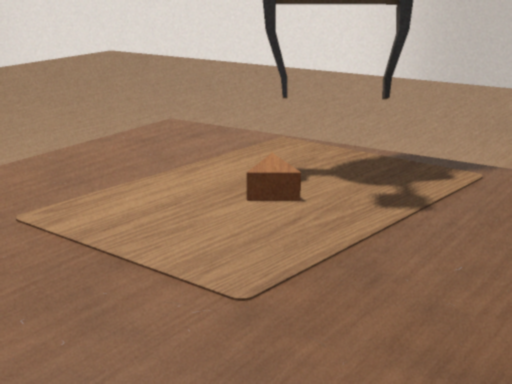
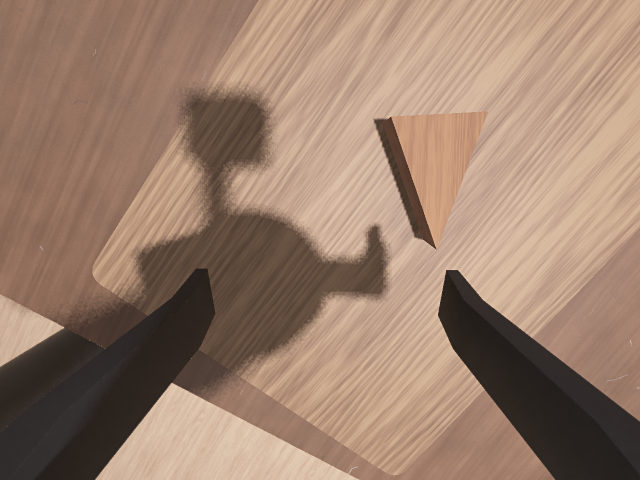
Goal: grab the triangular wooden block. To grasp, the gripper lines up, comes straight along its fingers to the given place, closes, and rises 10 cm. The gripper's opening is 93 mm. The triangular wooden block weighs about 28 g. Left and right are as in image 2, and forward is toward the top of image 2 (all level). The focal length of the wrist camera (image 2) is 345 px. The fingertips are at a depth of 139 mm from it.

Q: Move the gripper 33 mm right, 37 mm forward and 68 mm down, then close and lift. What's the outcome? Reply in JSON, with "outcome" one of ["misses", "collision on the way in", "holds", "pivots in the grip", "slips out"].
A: {"outcome": "holds"}
